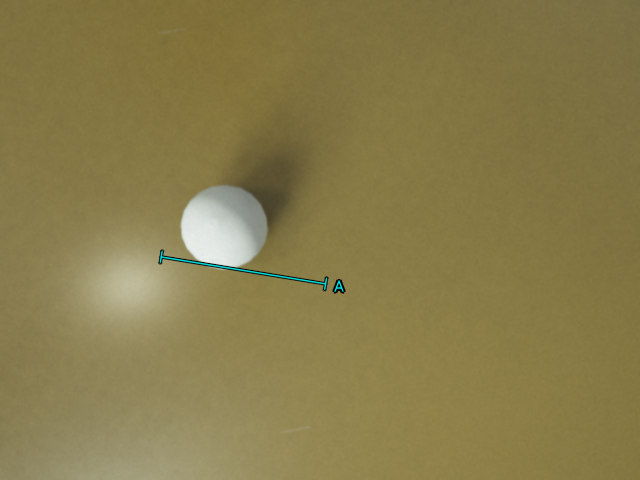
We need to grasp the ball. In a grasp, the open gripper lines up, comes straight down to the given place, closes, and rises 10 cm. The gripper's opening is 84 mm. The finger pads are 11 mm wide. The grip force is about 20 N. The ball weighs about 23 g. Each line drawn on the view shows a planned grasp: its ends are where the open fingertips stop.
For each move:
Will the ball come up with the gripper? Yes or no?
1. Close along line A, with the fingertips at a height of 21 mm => No
